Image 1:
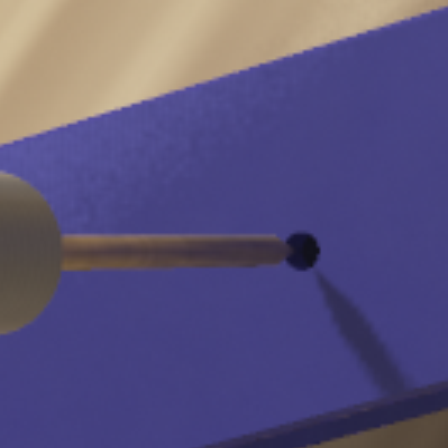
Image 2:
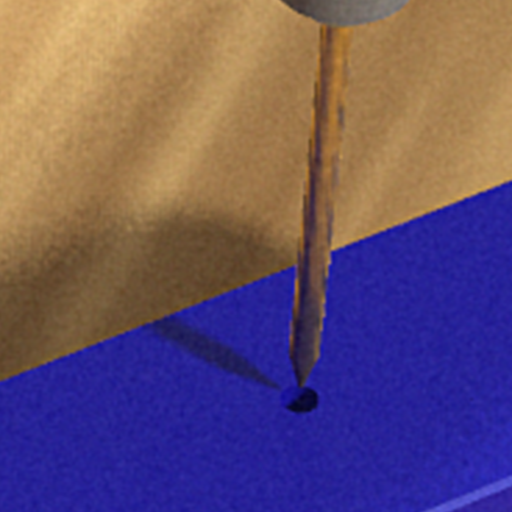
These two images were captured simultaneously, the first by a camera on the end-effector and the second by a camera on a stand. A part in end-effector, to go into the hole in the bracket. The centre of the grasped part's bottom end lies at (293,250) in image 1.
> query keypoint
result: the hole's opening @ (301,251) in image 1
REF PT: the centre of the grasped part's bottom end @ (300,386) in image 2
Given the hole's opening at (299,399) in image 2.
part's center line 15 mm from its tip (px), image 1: (169,251)
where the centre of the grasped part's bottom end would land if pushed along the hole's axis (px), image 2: (299,399)
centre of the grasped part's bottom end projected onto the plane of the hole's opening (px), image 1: (301,250)
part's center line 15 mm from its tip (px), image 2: (318,207)
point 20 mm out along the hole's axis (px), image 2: (324,159)
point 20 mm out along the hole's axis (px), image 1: (134,251)
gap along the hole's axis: 1.2 mm
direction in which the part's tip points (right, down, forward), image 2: [0.01, 0.70, 0.71]
